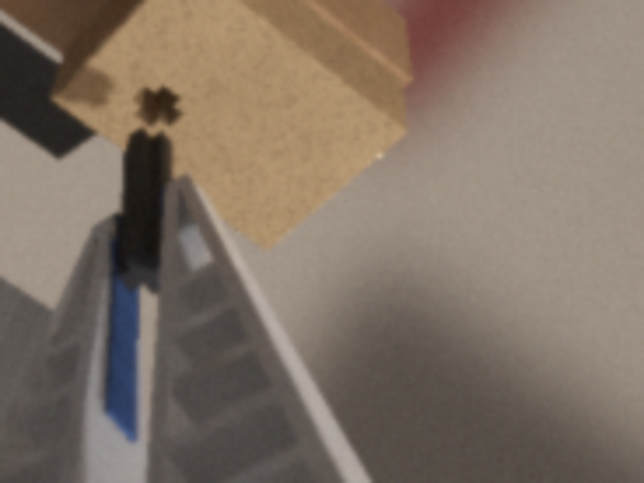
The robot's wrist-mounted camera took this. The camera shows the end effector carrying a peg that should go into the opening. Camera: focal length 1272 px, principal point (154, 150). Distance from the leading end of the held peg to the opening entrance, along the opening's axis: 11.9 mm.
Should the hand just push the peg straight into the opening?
No. Tilt the peg's back end 4 degrees left and 7 degrees to the far side, pivoting on its tip. Turn it 18 degrees counterclockwise, as seen from its back end. Then push it straight in.
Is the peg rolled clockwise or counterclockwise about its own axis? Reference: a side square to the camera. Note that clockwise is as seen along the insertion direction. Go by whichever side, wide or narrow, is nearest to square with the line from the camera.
Counterclockwise
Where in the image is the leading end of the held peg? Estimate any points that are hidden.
(147, 147)
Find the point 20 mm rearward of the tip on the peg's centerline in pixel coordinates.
(147, 215)
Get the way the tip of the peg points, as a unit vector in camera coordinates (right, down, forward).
[0.00, -0.48, 0.88]
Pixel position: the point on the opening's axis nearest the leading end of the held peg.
(149, 149)
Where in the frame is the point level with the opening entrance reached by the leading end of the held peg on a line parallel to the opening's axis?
(155, 106)
